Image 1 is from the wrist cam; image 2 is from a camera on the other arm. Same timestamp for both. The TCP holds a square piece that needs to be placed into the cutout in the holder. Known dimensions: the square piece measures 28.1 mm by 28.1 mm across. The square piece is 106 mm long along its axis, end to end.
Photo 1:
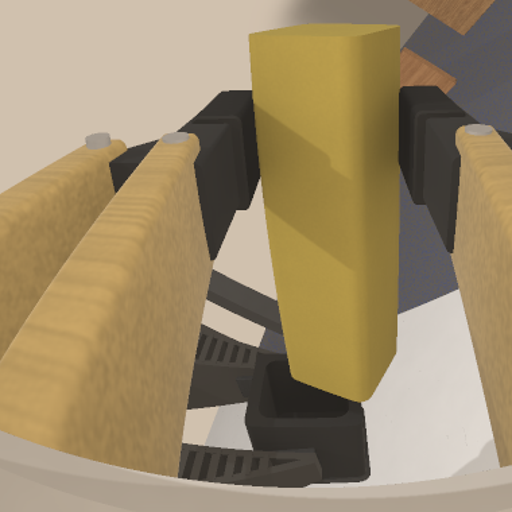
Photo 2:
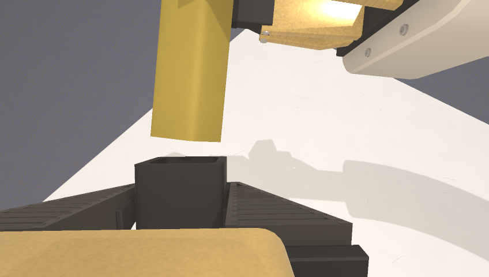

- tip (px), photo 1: (344, 362)
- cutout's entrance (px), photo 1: (304, 387)
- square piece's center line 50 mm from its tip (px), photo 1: (336, 239)
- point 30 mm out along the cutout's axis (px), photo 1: (294, 320)
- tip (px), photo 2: (186, 139)
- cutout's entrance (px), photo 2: (186, 159)
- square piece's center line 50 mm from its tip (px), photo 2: (195, 43)
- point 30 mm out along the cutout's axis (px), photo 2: (185, 96)
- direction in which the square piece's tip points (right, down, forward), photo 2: [-0.09, 0.99, 0.04]
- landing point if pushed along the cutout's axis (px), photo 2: (187, 157)
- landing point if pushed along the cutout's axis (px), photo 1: (346, 381)

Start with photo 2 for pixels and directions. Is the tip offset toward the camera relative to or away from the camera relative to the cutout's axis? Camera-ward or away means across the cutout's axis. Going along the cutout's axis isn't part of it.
away

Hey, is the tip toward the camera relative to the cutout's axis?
no

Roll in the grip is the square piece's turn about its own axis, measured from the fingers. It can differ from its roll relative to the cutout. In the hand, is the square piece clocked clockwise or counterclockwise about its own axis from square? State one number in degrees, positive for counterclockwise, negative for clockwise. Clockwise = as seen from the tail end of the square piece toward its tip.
-28

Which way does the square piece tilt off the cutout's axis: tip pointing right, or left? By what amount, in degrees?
left, 6°

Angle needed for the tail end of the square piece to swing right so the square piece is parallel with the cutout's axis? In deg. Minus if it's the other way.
-6

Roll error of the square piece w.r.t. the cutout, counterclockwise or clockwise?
clockwise

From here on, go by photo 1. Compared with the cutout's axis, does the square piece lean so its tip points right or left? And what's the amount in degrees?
0°

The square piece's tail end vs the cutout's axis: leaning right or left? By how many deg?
0°
